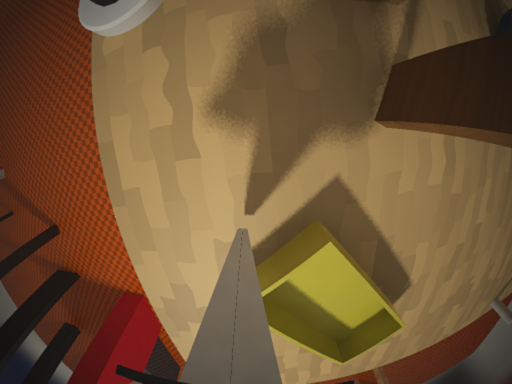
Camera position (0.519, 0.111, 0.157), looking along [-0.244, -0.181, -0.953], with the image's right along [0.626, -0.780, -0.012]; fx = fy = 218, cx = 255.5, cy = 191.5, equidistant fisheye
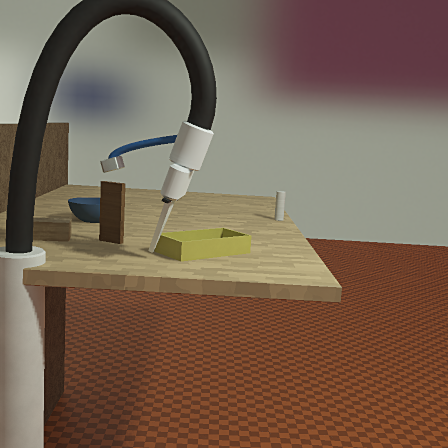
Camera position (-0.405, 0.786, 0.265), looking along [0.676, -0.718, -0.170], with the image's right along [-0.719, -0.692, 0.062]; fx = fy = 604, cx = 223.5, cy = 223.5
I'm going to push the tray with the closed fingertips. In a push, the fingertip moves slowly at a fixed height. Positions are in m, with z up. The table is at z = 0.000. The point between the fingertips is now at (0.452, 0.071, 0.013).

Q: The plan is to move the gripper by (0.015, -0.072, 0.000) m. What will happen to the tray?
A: It slides, and turns clockwise by about 10° (seen from above).
